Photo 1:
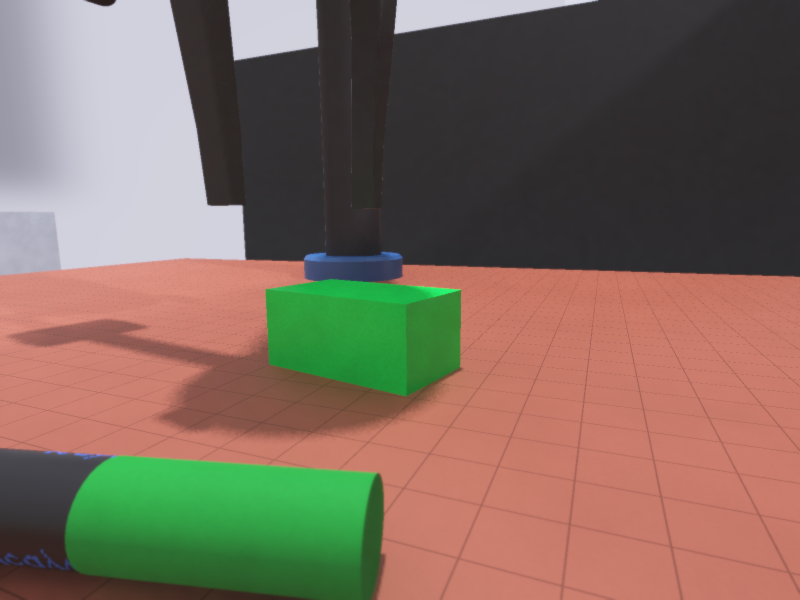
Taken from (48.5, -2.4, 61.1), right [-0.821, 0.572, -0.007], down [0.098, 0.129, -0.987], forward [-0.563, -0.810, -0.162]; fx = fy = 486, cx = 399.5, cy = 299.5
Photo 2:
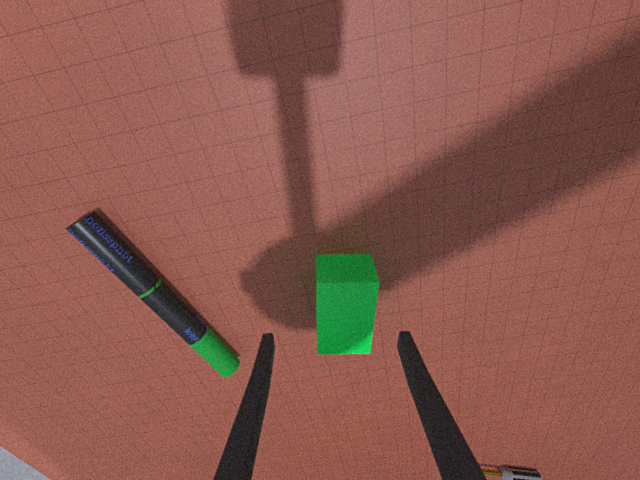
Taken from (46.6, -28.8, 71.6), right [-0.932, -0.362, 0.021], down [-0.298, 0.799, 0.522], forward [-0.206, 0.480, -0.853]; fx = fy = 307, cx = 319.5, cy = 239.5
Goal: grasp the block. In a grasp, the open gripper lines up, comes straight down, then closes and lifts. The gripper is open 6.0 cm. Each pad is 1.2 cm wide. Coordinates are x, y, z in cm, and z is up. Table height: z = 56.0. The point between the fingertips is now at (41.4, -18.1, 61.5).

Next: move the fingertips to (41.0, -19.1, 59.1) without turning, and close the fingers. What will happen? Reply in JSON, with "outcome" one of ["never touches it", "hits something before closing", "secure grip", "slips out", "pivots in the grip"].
{"outcome": "never touches it"}
